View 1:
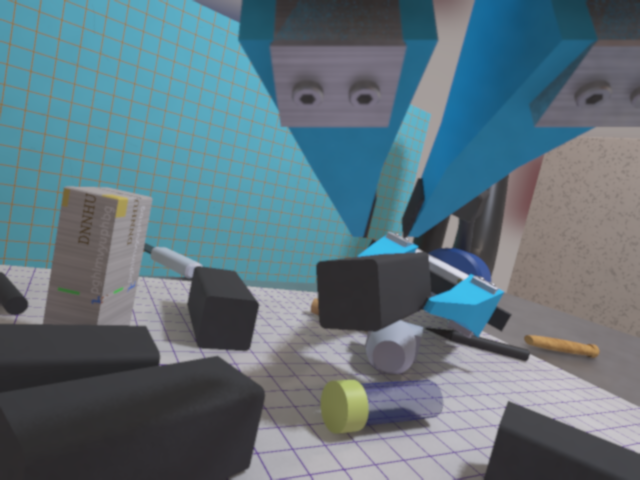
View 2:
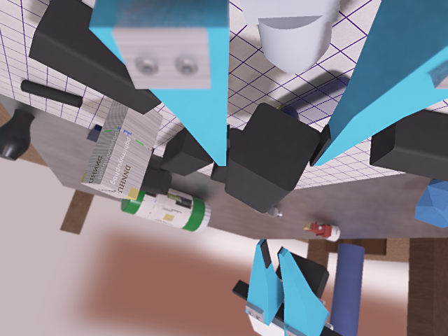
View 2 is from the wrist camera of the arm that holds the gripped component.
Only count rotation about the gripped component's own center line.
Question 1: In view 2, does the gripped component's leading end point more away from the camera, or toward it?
away
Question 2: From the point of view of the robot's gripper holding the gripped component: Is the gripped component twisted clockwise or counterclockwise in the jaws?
clockwise
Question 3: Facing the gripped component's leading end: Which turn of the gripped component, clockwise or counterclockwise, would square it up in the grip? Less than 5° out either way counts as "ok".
clockwise
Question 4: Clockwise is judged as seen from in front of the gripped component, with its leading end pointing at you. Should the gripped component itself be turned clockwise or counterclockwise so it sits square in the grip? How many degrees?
30° clockwise
